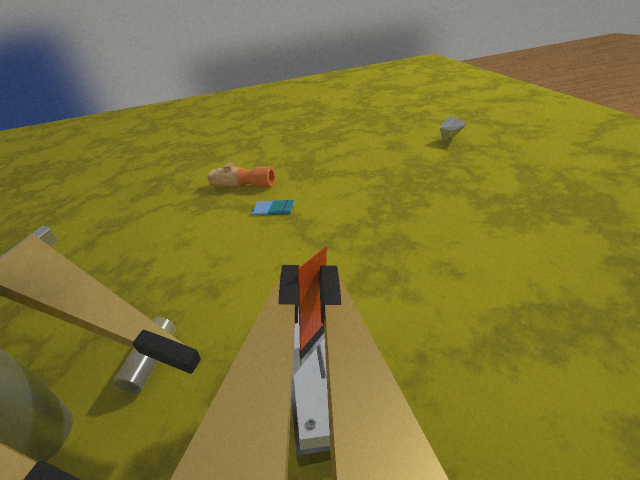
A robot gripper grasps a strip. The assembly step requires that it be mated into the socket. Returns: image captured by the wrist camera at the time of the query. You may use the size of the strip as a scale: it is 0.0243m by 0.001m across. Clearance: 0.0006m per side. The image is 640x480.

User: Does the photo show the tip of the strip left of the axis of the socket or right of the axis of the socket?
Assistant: Left
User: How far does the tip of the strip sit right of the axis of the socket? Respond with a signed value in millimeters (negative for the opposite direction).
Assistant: -3.4
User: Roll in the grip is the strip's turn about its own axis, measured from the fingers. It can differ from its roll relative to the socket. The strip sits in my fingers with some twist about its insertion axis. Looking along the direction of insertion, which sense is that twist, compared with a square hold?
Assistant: Clockwise
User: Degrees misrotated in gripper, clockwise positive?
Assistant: +32°
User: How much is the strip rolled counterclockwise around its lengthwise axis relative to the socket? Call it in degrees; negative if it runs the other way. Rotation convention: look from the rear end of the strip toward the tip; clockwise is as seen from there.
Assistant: -39
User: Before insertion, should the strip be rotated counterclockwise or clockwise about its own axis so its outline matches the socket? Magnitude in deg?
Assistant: 39° counterclockwise
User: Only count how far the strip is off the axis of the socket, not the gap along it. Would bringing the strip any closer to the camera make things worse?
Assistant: No
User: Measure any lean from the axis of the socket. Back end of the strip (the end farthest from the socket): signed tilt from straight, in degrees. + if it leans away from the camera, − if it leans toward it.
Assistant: 9°
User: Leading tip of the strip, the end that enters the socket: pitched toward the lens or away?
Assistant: Toward the lens
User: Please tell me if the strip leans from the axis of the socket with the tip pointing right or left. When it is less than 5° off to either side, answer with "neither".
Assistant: neither
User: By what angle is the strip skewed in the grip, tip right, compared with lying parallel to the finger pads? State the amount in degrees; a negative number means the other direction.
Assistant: +1
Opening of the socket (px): (319, 356)
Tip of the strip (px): (313, 350)
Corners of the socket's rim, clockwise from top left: (314, 337), (318, 336), (325, 377), (321, 378)
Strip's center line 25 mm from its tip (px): (313, 311)
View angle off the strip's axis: 46°
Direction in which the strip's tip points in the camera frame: [0.00, 0.90, 0.44]
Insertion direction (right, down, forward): [-0.01, 0.82, 0.58]
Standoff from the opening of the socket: 3.1 mm
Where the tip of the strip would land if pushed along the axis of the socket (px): (313, 353)
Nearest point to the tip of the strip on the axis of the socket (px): (319, 352)
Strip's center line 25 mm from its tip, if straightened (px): (313, 316)
